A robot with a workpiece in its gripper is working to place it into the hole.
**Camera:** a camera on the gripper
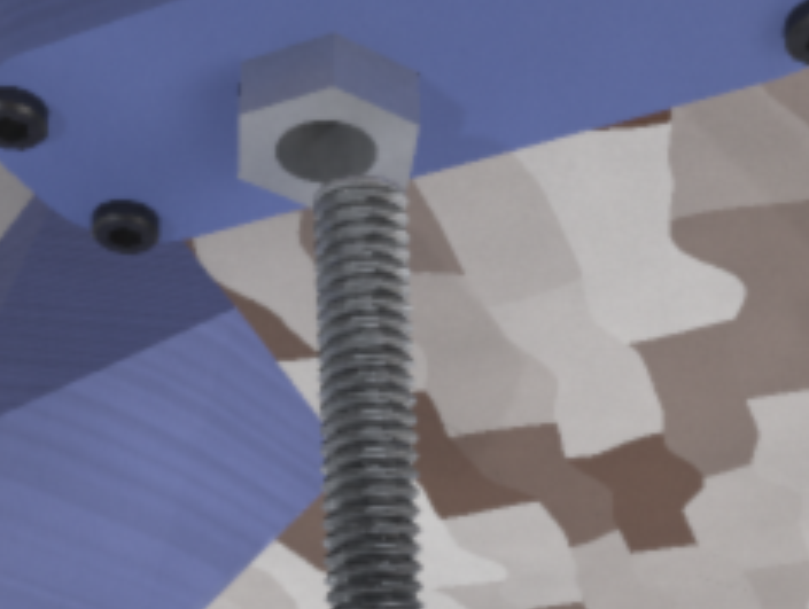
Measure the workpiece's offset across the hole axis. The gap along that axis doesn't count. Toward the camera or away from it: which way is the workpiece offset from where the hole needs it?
Toward
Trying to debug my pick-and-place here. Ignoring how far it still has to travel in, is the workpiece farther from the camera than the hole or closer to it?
Closer
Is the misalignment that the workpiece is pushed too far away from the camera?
No
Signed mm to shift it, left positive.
2.8 mm
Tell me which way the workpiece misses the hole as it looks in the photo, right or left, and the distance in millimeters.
Right, 2.8 millimeters
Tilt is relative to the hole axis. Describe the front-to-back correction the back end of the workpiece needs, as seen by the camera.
Leaning toward the camera
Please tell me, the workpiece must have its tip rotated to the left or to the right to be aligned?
To the right.
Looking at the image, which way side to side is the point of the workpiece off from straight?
Left
